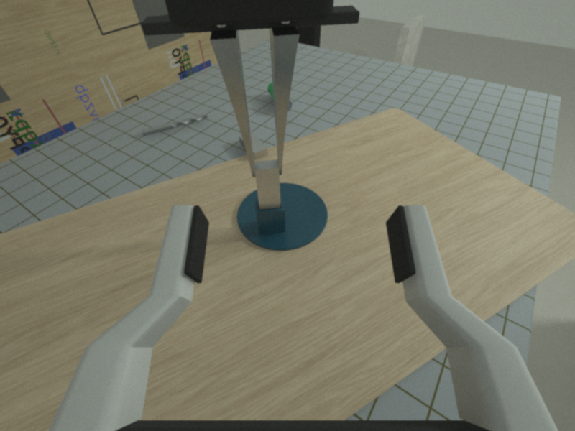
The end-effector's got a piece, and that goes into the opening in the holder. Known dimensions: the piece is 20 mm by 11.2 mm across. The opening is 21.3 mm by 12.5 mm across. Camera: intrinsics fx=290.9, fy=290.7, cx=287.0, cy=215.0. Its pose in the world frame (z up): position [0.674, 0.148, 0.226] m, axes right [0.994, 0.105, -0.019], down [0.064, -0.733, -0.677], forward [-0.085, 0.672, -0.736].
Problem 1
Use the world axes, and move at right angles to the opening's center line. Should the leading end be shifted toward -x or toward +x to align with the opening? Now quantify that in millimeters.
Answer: 0.0 mm
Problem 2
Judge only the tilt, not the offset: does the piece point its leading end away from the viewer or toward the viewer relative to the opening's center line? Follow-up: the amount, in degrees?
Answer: 0°
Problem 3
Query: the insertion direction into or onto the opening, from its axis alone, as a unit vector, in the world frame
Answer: [0.00, 0.00, -1.00]
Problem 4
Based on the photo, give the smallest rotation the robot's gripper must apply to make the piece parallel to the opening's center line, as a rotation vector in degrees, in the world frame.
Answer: [0, 0, 0]
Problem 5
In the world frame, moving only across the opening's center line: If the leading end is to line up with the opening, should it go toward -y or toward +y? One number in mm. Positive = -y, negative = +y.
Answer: -0.1
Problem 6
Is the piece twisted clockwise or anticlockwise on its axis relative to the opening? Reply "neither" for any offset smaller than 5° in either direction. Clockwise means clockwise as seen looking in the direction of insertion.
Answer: neither
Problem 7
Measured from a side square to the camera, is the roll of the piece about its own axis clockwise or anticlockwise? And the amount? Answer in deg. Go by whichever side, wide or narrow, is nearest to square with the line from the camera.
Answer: anticlockwise, 1°
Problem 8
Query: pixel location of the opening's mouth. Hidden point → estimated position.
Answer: [269, 204]
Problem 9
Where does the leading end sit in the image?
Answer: [269, 204]
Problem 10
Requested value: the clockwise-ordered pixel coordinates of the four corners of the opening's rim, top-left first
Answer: [258, 201], [280, 198], [281, 208], [259, 210]
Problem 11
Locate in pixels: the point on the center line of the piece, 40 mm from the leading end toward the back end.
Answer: [266, 171]
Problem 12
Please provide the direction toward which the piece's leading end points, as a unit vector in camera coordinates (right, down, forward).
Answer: [0.02, 0.68, 0.74]
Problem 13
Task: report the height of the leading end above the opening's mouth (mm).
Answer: 0.2 mm
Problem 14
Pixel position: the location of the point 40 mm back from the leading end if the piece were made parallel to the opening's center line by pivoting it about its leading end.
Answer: [266, 171]
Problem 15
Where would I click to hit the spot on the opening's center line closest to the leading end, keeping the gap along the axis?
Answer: [269, 204]
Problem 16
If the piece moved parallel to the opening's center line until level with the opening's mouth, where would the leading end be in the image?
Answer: [269, 204]
